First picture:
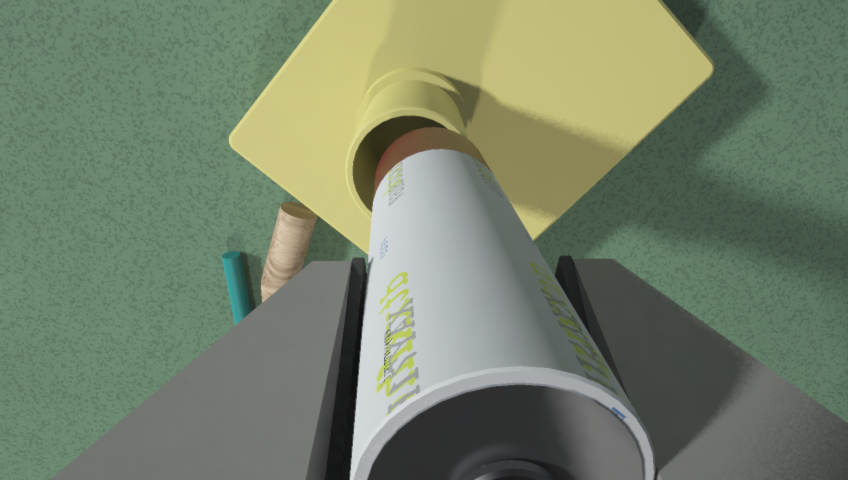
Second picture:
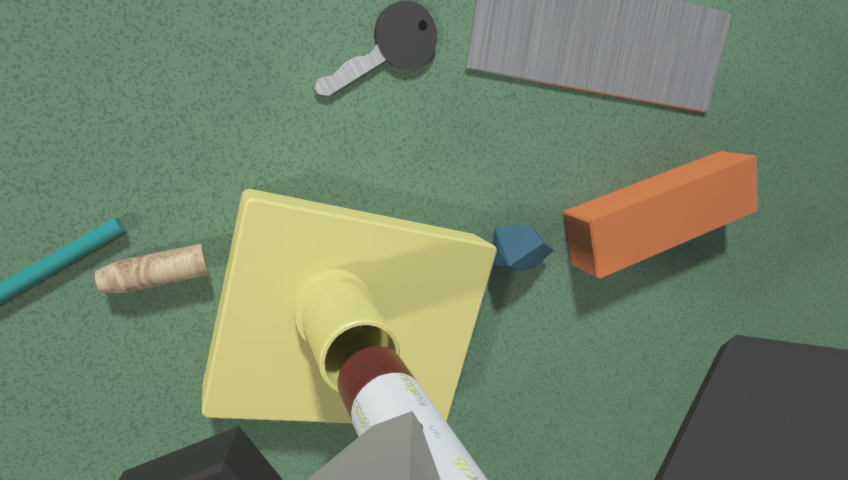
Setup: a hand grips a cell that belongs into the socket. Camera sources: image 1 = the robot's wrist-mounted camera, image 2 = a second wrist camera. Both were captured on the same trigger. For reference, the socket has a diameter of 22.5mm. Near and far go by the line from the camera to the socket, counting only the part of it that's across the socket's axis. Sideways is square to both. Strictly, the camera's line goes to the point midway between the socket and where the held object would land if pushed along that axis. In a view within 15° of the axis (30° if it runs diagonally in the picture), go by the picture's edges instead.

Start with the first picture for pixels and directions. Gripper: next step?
Swing the cell's back end 2.9 deg to the left, pivoting on its tip. Move the cell 4 mm to the left. Then guide it straight in.
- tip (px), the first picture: x=431, y=183
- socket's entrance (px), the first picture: x=410, y=173
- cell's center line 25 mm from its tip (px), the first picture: x=444, y=236
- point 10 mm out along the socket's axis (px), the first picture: x=409, y=190
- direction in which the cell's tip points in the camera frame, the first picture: [-0.06, -0.40, 0.92]
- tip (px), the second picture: x=371, y=377
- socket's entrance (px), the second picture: x=361, y=359
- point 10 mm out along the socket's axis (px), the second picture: x=369, y=374
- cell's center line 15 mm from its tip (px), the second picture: x=387, y=404
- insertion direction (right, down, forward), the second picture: [-0.35, -0.25, 0.90]
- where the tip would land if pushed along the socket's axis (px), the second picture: x=366, y=368
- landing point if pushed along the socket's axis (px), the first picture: x=431, y=174
